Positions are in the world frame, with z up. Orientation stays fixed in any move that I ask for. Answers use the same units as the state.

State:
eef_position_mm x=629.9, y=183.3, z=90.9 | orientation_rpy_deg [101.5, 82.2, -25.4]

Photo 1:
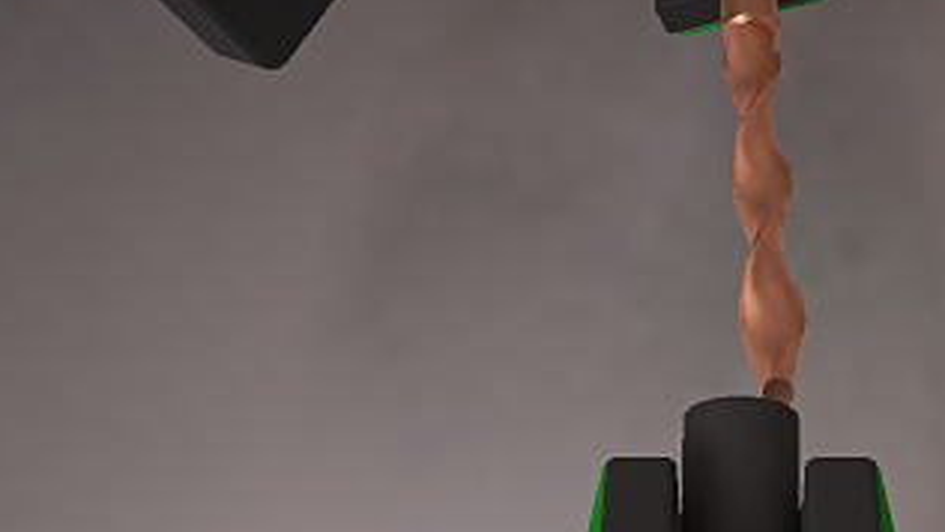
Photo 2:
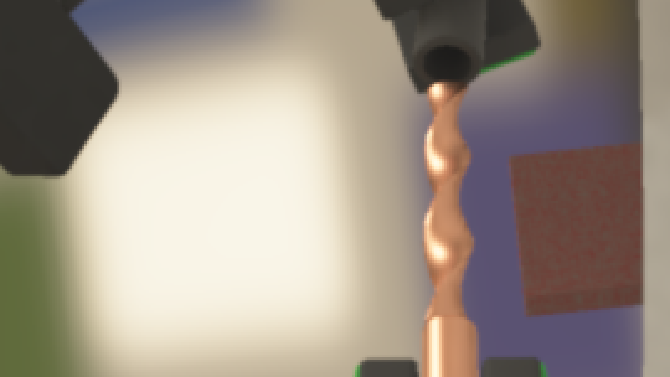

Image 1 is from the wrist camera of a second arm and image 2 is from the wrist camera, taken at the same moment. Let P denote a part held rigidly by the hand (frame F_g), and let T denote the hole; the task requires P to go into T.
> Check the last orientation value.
[101.5, 82.2, -25.4]
